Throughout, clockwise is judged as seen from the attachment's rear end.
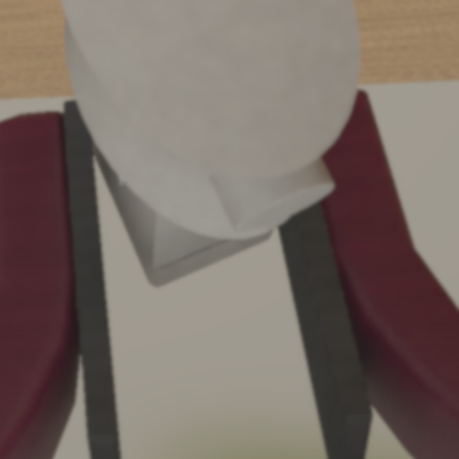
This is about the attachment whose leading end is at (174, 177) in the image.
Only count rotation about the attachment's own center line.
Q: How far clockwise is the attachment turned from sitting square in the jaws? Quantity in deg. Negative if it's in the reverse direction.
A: -18

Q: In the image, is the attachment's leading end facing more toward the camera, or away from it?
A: away

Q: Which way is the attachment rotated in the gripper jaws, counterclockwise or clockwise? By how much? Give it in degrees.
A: 18° counterclockwise
